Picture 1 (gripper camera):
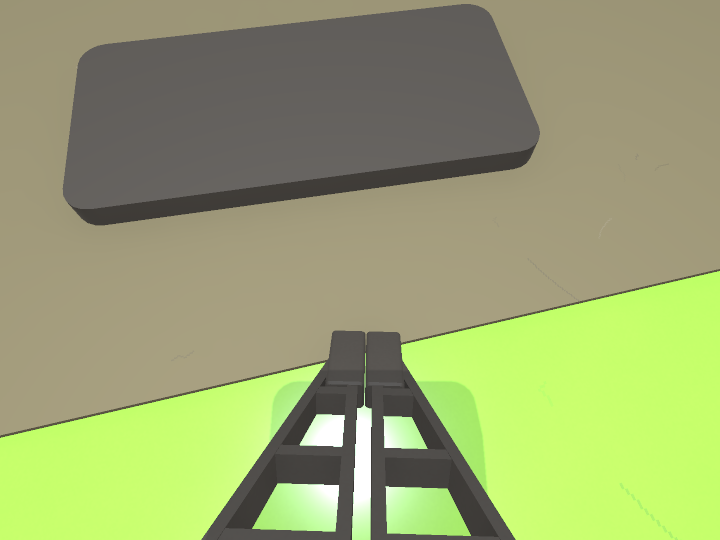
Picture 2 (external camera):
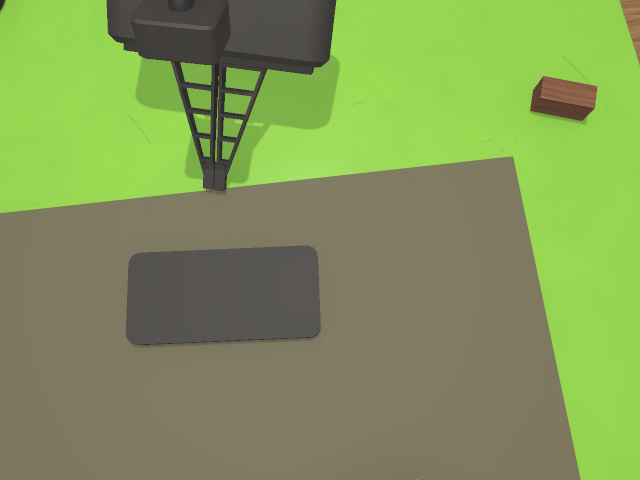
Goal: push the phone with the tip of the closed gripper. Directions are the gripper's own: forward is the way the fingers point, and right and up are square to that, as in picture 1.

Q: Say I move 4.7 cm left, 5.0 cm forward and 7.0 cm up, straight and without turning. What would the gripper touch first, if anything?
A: Nothing
